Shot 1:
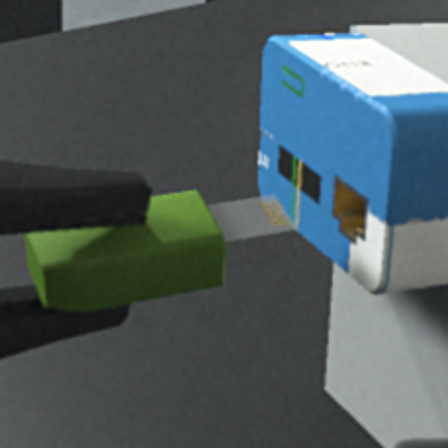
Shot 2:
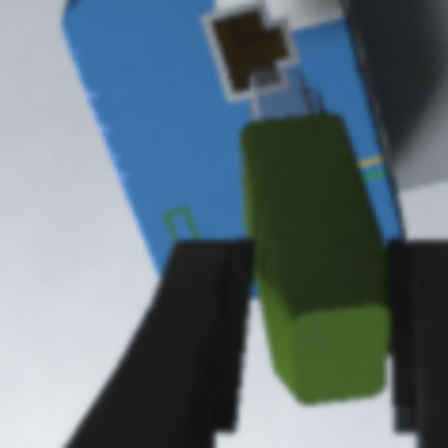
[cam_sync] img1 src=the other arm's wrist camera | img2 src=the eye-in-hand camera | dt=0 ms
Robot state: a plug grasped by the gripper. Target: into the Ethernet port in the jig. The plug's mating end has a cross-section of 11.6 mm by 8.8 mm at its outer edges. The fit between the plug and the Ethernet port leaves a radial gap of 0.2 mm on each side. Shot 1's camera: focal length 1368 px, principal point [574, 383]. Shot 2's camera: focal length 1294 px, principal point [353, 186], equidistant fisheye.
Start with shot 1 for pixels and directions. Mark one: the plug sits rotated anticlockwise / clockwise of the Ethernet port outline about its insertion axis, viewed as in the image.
clockwise
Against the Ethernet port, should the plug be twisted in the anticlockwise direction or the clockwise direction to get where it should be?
anticlockwise
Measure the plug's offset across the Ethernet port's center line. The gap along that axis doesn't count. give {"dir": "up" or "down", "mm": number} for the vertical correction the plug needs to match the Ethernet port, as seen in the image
{"dir": "up", "mm": 1.9}
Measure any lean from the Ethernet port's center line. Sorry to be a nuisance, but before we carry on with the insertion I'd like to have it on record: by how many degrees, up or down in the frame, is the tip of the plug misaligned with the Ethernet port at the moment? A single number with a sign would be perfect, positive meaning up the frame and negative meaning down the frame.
+3°
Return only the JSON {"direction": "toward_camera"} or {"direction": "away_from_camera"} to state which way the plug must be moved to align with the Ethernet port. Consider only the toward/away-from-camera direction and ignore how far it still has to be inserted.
{"direction": "toward_camera"}
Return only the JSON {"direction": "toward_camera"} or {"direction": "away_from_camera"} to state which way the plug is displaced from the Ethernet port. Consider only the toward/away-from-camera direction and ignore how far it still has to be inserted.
{"direction": "away_from_camera"}
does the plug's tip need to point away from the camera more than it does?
yes
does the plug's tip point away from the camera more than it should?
no
